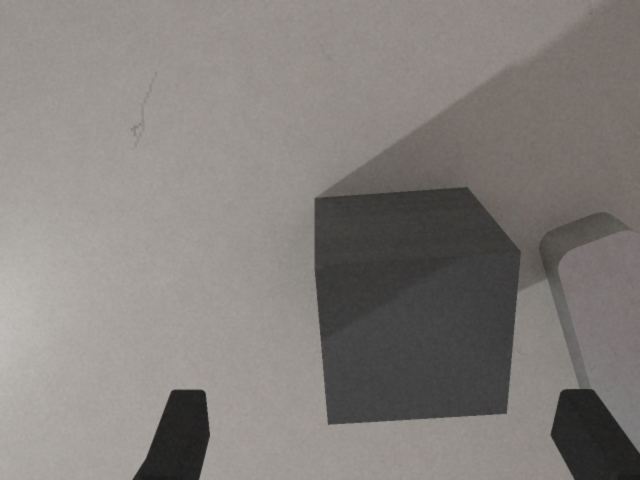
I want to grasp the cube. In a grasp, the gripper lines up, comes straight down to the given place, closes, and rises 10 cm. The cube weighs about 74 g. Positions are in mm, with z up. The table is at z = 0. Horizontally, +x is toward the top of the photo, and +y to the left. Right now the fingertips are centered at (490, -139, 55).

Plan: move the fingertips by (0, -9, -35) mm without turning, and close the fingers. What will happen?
It's held firmly, and lifts cleanly.

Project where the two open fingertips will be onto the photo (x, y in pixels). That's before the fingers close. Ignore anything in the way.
(264, 323) and (534, 323)

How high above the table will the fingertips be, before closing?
20 mm

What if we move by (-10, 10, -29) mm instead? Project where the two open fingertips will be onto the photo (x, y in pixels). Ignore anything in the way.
(193, 368) and (466, 367)
